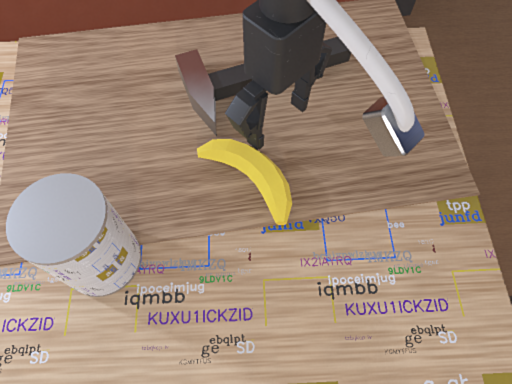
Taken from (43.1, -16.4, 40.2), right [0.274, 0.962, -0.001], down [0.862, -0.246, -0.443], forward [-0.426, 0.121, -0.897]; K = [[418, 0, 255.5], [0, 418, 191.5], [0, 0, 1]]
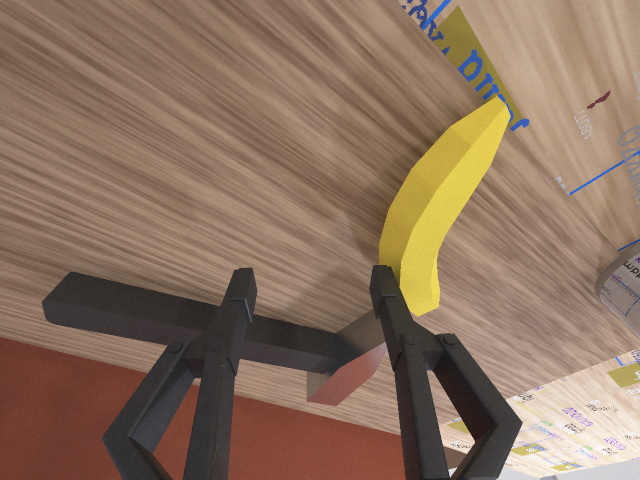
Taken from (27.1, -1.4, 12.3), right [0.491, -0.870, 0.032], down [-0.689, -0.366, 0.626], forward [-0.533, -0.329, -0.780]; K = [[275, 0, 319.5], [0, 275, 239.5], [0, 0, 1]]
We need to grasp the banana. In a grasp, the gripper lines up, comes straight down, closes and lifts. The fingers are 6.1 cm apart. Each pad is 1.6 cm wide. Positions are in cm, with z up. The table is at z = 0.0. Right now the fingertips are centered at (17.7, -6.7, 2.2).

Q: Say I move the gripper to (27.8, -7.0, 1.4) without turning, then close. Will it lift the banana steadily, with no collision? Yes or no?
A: No
